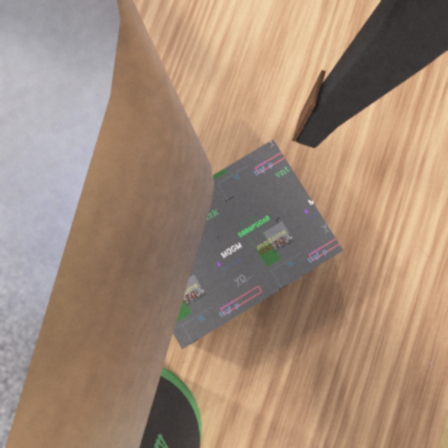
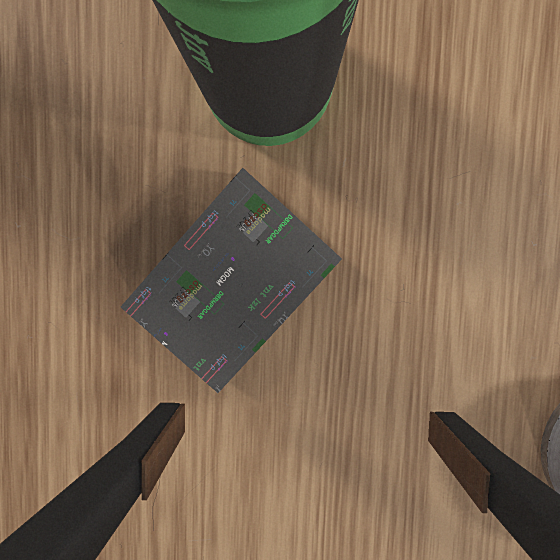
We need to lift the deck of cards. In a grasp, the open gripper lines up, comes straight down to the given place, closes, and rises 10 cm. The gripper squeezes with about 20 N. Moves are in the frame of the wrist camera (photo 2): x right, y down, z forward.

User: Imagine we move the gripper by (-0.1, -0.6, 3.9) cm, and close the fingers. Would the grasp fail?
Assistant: Yes.

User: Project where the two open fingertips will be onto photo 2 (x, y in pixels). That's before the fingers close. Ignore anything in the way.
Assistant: (203, 377) and (396, 383)
